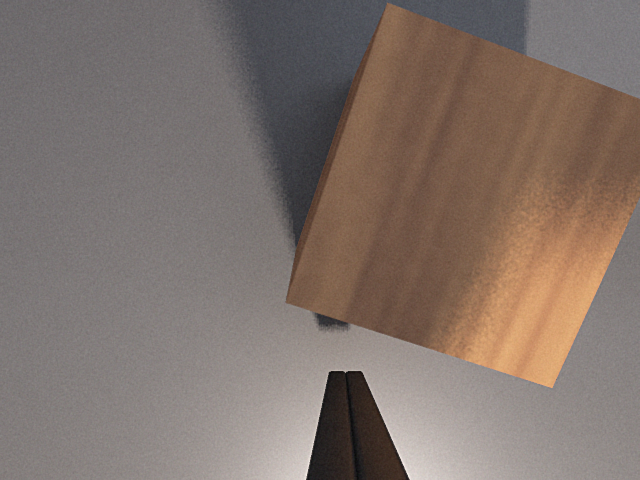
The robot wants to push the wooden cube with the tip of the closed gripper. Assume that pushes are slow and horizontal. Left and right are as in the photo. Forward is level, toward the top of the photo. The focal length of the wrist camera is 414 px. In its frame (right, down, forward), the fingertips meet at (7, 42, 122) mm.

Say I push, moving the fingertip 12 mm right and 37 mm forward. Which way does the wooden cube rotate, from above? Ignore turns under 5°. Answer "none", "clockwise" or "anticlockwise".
none

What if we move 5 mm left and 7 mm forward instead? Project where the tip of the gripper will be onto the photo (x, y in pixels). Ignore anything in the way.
(327, 362)

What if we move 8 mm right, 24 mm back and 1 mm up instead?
(372, 458)

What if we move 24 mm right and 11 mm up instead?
(436, 402)

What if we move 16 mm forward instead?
(345, 333)
